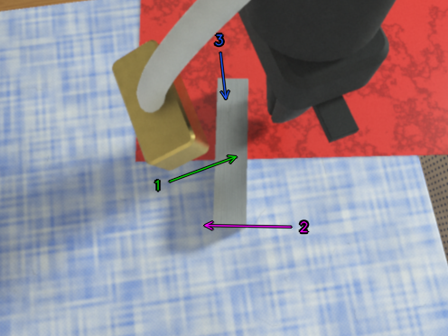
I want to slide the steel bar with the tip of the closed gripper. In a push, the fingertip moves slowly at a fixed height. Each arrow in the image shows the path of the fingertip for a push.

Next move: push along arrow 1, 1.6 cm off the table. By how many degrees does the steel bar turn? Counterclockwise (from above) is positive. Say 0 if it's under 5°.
23
